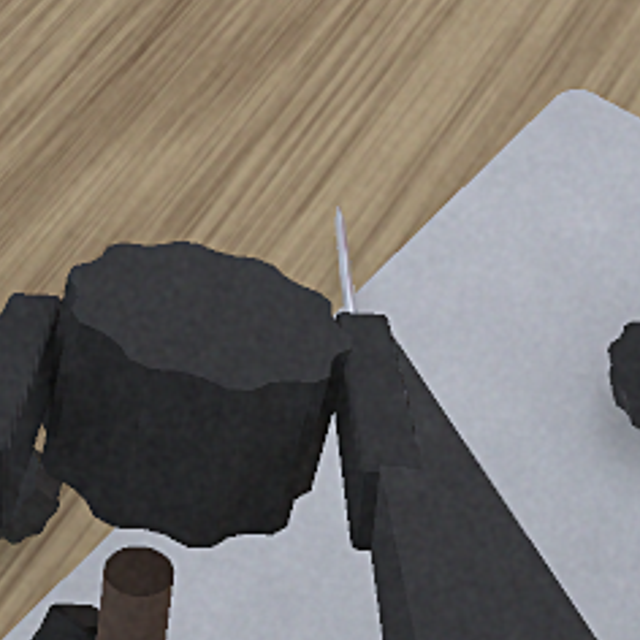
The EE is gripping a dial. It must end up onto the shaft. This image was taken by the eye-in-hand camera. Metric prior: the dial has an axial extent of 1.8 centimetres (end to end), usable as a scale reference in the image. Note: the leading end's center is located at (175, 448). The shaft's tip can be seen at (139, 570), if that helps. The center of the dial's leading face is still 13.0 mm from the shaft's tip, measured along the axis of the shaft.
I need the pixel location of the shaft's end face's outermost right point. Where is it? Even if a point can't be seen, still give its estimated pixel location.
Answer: (174, 574)
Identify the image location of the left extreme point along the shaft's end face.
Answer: (104, 566)
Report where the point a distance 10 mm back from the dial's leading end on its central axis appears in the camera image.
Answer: (194, 371)
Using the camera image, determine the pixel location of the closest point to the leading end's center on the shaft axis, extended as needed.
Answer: (150, 471)
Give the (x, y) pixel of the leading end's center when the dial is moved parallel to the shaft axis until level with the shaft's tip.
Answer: (164, 544)
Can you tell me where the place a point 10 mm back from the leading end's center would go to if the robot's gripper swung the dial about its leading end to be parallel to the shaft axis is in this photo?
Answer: (185, 370)
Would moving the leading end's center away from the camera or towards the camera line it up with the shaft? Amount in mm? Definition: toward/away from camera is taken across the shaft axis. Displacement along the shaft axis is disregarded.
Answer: 5 mm towards
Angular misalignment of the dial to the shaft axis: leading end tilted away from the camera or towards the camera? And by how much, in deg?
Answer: 0°
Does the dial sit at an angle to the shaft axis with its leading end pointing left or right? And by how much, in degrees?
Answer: 6° left
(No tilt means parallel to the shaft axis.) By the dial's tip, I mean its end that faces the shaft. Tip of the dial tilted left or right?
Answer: Left
